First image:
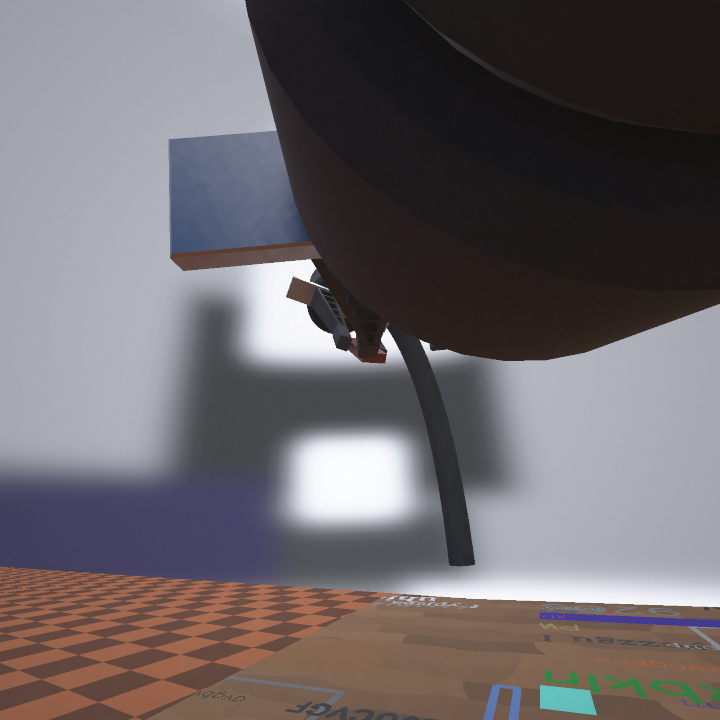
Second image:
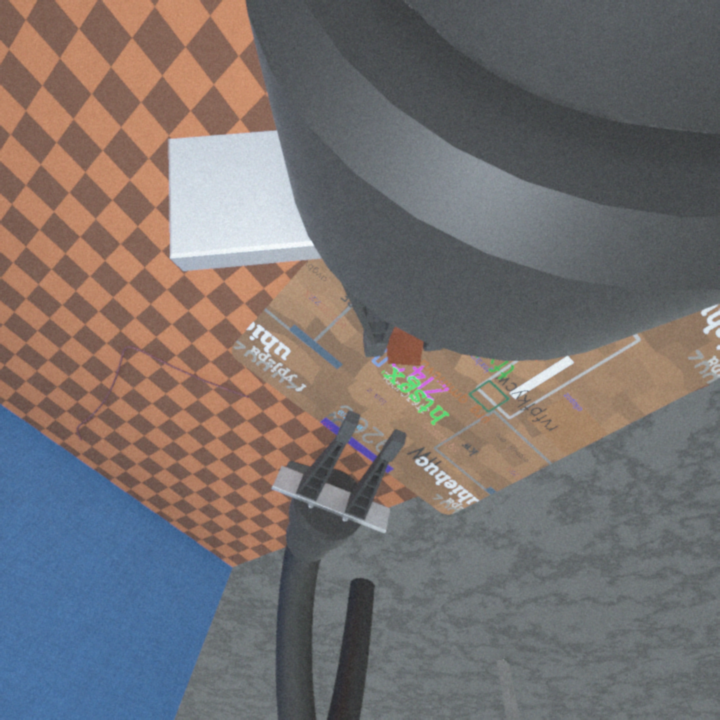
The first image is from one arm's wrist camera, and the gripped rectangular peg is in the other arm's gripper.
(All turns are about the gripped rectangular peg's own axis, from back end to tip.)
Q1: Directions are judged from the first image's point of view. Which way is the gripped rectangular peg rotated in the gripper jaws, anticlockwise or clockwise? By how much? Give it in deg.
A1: anticlockwise, 13°
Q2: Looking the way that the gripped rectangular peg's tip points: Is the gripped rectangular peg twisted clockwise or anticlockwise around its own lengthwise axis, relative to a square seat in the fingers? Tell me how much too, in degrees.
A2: clockwise, 13°
